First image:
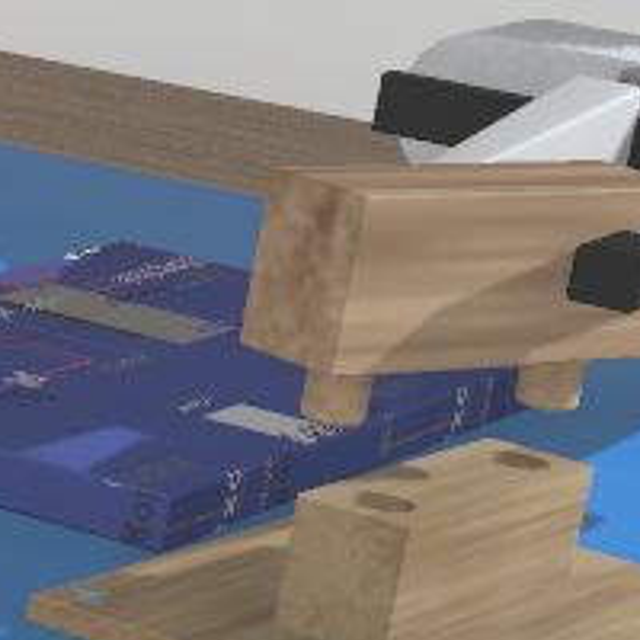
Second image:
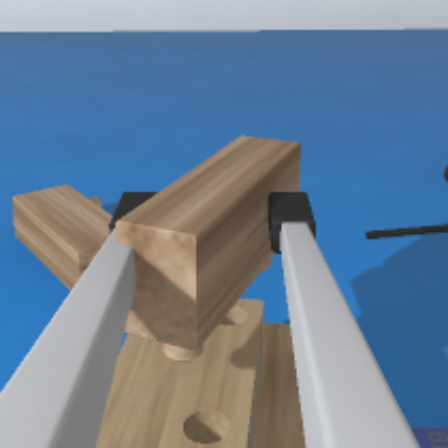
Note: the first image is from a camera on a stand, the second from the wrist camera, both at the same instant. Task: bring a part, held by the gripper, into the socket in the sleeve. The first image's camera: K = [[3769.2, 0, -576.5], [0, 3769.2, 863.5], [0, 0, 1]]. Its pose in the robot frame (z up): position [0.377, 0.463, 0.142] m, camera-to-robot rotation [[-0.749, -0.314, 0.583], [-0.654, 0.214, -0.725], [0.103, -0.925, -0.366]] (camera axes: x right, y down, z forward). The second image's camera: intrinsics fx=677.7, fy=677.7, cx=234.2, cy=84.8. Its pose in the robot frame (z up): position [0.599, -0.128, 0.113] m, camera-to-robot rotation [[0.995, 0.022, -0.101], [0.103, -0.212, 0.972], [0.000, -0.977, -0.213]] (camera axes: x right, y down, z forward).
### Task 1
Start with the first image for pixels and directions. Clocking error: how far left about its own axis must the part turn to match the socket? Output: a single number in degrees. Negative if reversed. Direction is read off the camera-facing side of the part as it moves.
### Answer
-17

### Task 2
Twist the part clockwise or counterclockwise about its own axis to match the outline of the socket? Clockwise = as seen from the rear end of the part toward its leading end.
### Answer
Counterclockwise

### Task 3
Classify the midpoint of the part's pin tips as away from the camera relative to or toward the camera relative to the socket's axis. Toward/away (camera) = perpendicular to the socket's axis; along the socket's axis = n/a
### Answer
Toward

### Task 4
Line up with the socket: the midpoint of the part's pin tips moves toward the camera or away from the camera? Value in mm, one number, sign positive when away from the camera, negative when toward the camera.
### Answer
6.7

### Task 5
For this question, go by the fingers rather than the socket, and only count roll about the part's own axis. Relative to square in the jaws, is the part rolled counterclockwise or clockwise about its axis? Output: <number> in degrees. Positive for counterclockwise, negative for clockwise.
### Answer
-23

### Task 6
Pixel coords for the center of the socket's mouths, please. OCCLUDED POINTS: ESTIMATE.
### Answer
[450, 480]

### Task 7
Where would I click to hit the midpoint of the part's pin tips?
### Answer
[440, 411]

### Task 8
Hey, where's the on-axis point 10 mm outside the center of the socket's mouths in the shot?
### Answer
[465, 406]

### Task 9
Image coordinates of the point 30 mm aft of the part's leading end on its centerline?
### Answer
[488, 182]

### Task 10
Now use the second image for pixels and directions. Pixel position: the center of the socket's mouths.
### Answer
[219, 363]

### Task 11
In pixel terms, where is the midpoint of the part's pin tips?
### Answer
[223, 303]

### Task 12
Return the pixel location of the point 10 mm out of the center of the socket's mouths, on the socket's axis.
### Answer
[219, 322]

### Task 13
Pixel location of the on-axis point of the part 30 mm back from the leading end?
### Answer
[222, 178]

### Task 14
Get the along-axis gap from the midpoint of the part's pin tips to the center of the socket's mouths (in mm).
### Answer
10.3 mm

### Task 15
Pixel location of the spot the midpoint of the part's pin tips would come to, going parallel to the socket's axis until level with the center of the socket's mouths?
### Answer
[223, 344]

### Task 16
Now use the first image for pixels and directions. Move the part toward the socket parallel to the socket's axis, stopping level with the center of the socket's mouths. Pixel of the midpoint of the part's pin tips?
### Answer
[424, 488]
